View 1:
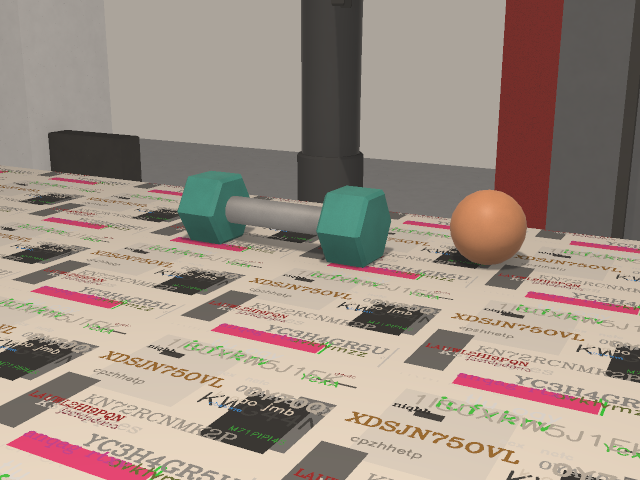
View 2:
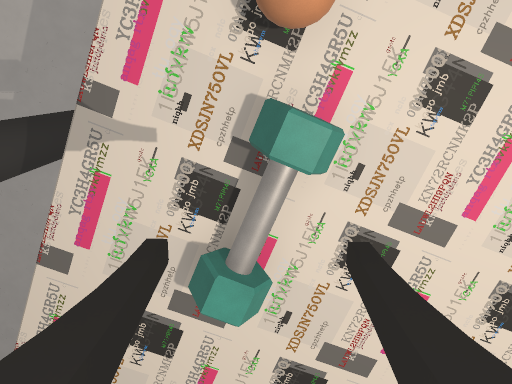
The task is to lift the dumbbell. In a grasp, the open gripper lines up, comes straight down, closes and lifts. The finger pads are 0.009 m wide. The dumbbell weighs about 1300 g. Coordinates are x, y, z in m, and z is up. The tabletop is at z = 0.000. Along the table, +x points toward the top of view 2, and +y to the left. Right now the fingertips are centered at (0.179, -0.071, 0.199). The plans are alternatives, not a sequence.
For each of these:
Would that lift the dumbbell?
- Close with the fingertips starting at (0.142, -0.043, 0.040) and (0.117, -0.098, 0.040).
No
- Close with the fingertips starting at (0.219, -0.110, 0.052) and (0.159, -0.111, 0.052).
No
